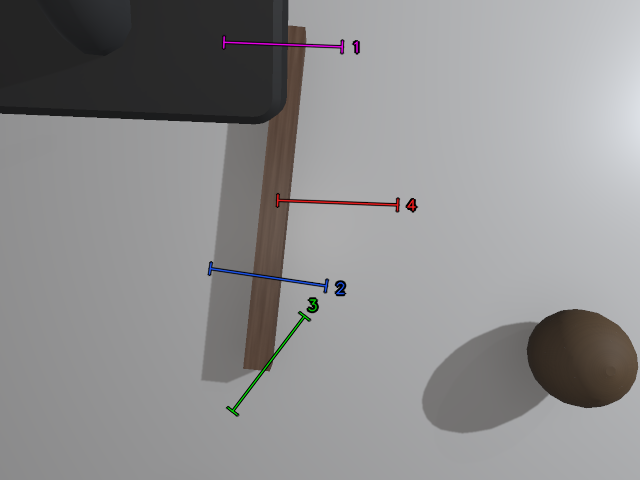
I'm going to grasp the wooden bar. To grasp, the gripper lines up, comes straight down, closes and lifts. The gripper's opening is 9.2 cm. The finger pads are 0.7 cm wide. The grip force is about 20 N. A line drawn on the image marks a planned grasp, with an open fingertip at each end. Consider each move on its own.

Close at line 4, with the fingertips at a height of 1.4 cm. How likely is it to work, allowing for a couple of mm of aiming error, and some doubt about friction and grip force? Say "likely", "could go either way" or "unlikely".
unlikely

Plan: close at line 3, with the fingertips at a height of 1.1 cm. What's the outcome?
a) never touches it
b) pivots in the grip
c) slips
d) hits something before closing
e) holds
c
